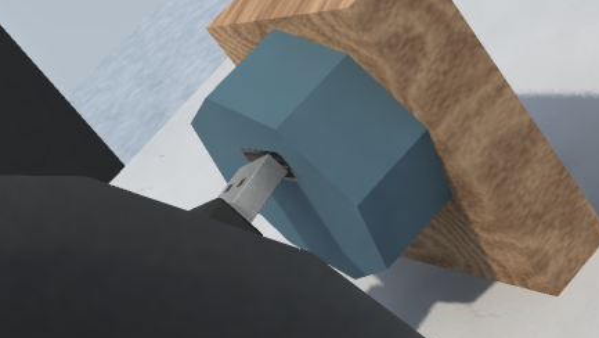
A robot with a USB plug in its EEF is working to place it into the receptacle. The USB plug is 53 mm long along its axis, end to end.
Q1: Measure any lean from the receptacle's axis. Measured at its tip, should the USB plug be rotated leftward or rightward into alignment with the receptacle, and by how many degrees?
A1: Rightward, 6.2°
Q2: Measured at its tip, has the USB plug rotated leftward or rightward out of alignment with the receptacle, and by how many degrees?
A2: Leftward, 6.2°
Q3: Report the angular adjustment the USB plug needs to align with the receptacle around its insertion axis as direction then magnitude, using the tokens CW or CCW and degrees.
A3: CW 13.2
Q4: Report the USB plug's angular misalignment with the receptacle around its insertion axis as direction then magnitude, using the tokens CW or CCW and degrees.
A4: CCW 13.2
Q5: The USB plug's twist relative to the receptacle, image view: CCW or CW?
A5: CCW
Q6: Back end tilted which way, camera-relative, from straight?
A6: Toward the camera.
